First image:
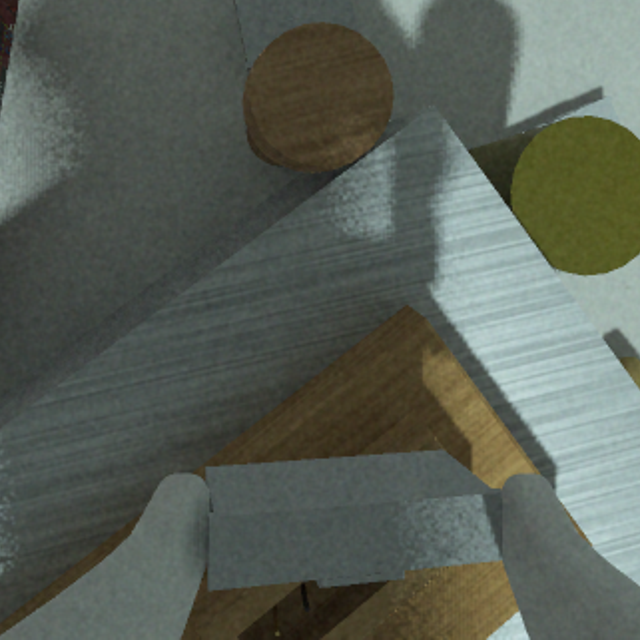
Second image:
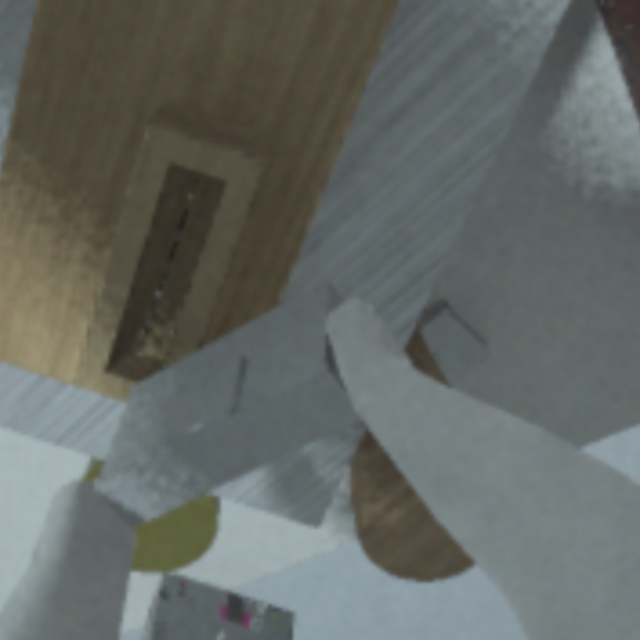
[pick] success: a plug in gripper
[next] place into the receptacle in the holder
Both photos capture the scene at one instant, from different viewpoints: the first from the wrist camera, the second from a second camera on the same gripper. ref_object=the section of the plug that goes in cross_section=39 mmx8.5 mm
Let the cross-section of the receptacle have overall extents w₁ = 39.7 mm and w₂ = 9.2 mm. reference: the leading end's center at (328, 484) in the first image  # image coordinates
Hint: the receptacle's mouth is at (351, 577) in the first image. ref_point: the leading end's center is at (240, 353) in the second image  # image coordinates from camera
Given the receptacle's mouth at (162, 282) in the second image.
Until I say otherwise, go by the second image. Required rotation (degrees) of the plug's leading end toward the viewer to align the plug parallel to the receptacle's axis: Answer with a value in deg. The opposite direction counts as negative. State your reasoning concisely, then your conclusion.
If it were straight, the plug would be seen about 30° from end-on
It's seen about 35° from end-on
Its tail end leans 35 - 30 = 5° away from the viewer, so its leading end points toward the viewer
Final answer: -5
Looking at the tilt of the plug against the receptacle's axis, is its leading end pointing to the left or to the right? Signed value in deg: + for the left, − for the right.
-1
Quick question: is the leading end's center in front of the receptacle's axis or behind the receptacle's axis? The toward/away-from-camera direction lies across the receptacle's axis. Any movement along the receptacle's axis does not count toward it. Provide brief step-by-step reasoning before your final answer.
The second image: leading end at (240, 353), receptacle at (162, 282)
The first image: leading end at (328, 484), receptacle at (351, 577)
Let g be the gap along the axis, d the offset away from the second image's camera, and s the offset to the right in the second image
s ≈ 15.1 mm
In the second image it looks 6.5 mm out along the axis: 0.45 g + 0.89 d - 0.1 s = 6.5
In the first image it looks -13.8 mm out along the axis: 0.43 g - 0.36 d - 0.83 s = -13.8
Solving: g = 3.2 mm, d = 7.4 mm
Final answer: behind
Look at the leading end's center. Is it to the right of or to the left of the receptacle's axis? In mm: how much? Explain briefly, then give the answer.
Leading end at (240, 353), receptacle at (162, 282)
Gap along the axis ≈ 3.2 mm
Pushed straight in, it lands at (242, 343)
Its miss has a component of 92.8 px to the right
Scale that way ≈ 6.14 px/mm
Offset = 92.8 / 6.14 = 15.1 mm
Final answer: right, 15.1 mm
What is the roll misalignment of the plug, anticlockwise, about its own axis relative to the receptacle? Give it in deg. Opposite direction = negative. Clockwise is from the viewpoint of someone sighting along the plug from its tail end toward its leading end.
-36
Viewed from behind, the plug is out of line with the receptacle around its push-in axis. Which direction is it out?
Clockwise
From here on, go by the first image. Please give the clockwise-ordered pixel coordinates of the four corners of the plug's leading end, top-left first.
(205, 466), (442, 449), (444, 502), (205, 522)
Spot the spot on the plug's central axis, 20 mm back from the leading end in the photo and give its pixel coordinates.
(354, 527)
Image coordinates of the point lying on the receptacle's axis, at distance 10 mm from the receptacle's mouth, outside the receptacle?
(360, 607)
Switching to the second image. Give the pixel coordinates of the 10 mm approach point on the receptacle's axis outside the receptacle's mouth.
(151, 310)
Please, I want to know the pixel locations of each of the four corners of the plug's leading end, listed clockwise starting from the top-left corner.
(132, 386), (327, 278), (358, 318), (163, 420)
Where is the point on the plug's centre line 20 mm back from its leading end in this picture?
(225, 433)
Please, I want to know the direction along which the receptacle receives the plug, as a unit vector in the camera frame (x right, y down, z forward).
[0.09, -0.40, 0.91]
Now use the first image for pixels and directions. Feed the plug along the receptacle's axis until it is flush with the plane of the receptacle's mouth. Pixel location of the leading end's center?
(325, 477)
